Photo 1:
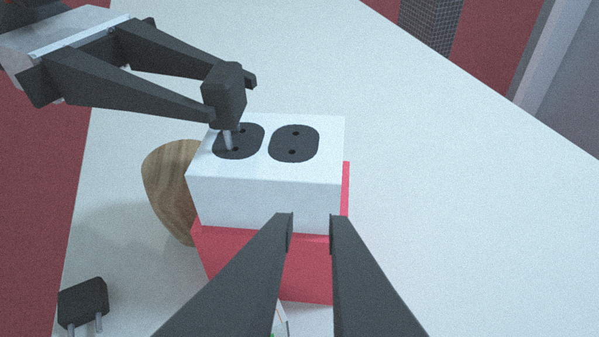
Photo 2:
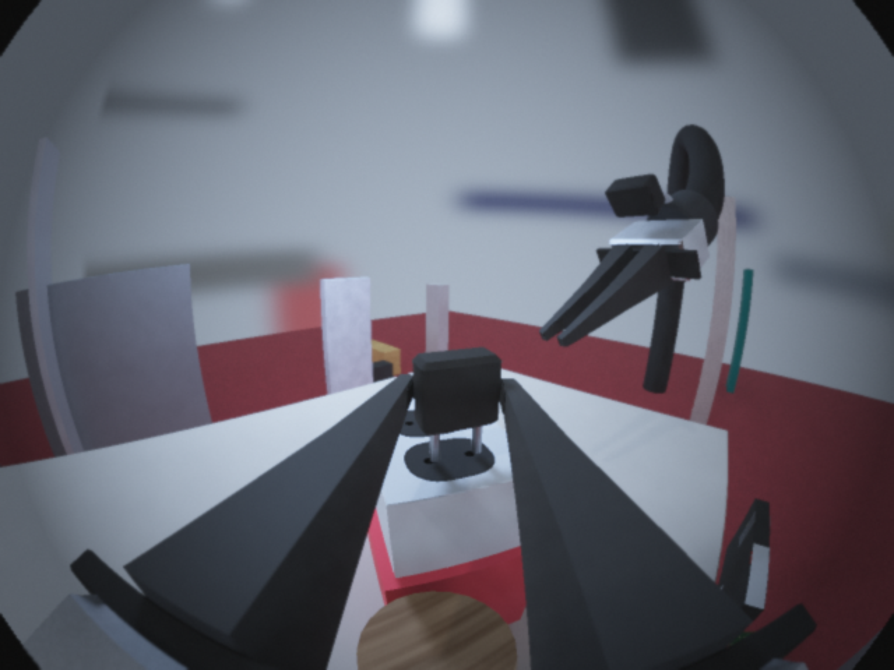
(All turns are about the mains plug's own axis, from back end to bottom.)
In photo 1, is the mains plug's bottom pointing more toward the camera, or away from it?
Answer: away

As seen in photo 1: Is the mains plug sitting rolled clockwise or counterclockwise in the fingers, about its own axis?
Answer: counterclockwise
